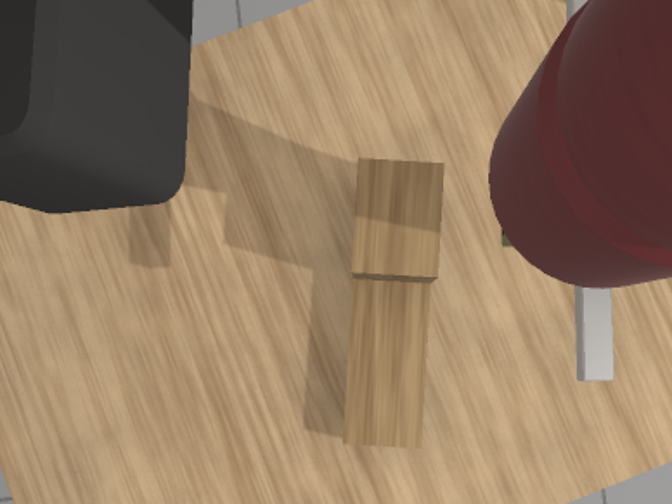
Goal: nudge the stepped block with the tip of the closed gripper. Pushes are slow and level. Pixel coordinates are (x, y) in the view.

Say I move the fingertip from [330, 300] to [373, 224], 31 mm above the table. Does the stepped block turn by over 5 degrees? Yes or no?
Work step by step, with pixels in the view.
In the view, it goes mostly up.
The center of mass is at [392, 273]. Projected to the push's height, it's at [394, 269].
The push's line passes left of the center of mass.
Pushing up, left of the center of mass, turns it clockwise.
Answer: Yes
